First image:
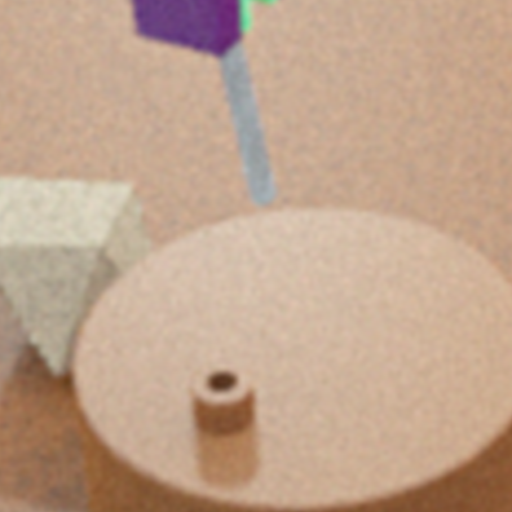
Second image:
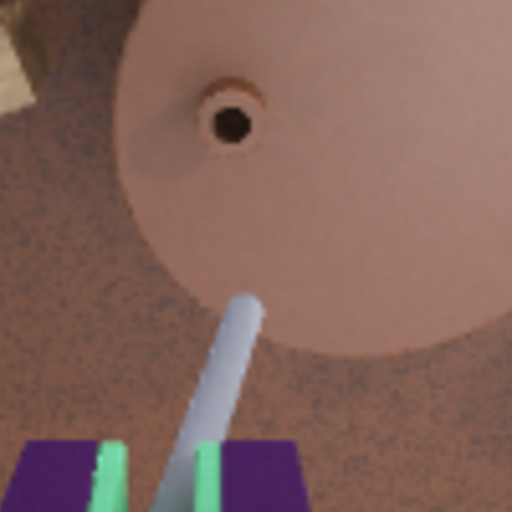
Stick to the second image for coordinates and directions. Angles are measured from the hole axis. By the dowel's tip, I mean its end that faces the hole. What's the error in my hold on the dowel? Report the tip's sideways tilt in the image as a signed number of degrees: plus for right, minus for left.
9°
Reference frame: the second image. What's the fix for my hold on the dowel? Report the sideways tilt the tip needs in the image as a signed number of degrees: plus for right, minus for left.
-9°
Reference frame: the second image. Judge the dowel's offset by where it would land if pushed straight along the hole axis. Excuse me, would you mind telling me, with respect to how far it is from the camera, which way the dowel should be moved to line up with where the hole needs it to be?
Nearer the camera
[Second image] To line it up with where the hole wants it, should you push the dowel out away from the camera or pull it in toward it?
Pull in
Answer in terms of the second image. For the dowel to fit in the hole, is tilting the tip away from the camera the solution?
No
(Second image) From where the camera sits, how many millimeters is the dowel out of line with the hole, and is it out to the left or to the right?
1.5 mm, to the right
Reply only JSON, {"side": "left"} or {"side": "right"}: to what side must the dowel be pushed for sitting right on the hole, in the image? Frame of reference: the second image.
{"side": "left"}
